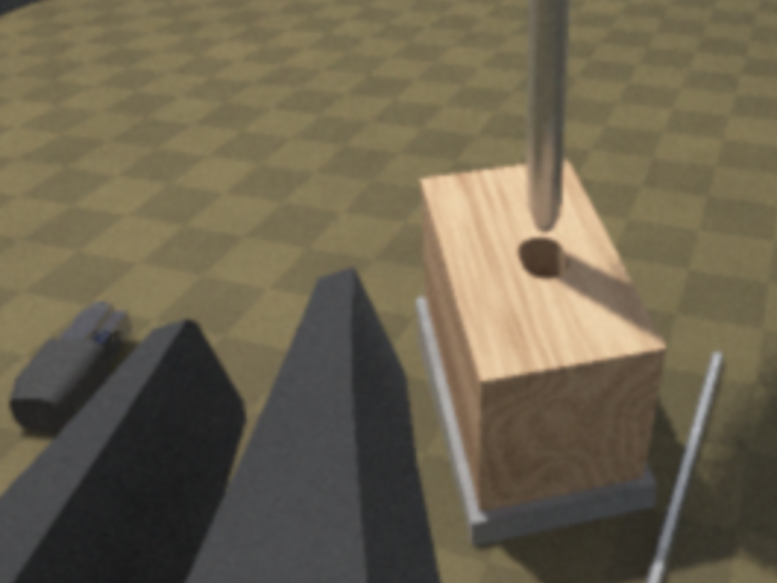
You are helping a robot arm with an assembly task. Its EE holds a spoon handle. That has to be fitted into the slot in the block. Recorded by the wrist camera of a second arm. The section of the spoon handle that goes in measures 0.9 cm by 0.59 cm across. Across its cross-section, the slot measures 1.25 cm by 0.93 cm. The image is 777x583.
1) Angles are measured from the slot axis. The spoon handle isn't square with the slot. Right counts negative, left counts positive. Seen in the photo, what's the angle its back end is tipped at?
1.5°

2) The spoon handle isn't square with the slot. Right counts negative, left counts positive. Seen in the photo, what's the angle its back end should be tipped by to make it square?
-1.5°

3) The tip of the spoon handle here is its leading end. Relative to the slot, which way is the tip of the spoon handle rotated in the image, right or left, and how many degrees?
Right, 1.5 degrees
